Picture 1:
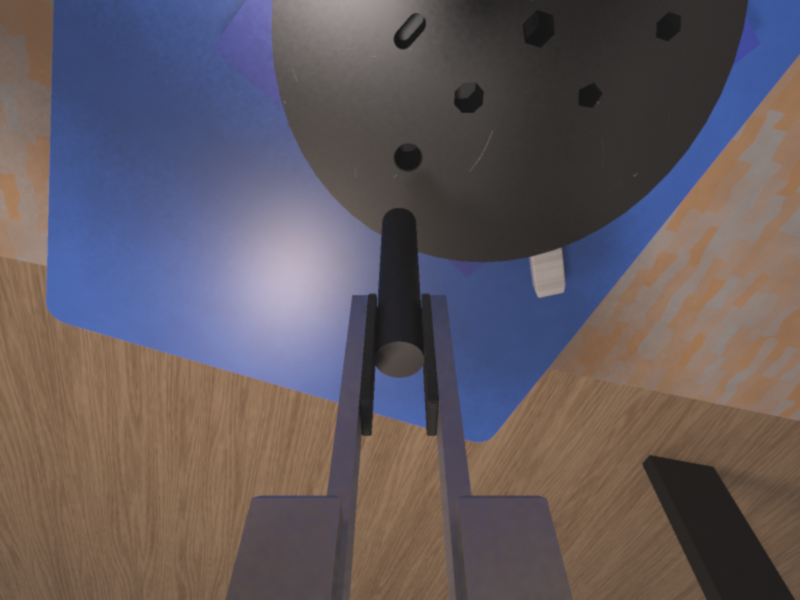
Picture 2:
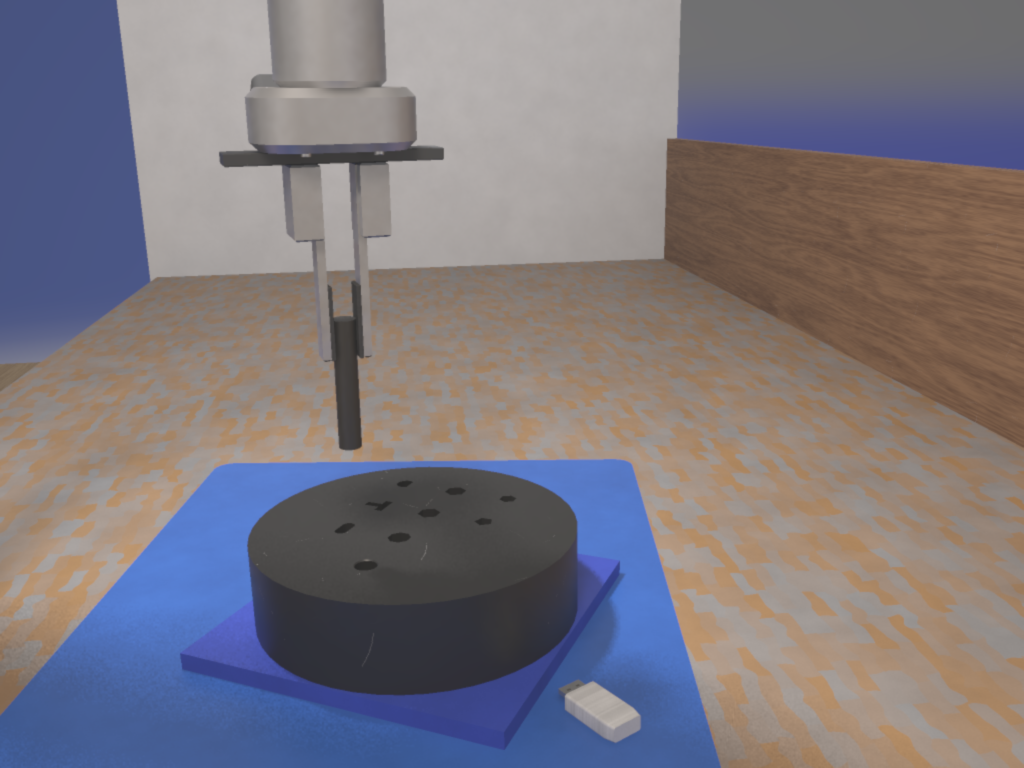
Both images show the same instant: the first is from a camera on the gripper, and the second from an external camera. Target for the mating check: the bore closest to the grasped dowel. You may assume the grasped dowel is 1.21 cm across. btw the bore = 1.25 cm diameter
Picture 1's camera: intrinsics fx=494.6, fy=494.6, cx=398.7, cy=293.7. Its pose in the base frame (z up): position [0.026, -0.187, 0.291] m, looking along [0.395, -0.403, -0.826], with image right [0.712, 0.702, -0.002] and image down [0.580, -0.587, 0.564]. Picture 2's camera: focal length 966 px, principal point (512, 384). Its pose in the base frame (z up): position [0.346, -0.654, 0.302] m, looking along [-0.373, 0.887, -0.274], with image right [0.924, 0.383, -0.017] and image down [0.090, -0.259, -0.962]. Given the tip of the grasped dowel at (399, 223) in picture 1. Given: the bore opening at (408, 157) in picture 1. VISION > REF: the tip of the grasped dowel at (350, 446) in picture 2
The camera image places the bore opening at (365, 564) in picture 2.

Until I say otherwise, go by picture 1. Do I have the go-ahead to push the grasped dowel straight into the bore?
Not yet. Swing the grasped dowel's rear end 2° toward the viewer, pivoting on its tip. Shift the grasped dowel 4.0 mm to the right. Then guide it straight in.

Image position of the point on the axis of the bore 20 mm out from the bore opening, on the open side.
(408, 173)

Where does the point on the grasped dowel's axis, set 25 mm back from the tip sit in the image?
(399, 261)

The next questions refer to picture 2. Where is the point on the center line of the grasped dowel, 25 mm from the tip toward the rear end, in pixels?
(348, 401)

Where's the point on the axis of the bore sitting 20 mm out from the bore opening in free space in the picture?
(363, 531)

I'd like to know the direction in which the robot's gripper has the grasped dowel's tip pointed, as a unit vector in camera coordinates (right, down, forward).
[0.00, 0.95, 0.31]

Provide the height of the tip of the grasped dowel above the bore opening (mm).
69.5

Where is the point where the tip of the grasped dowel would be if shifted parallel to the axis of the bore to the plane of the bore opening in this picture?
(358, 566)

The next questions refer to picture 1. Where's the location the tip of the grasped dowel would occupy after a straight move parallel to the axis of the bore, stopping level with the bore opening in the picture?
(399, 157)

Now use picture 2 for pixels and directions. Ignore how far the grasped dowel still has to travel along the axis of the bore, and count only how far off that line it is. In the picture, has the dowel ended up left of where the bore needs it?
Yes
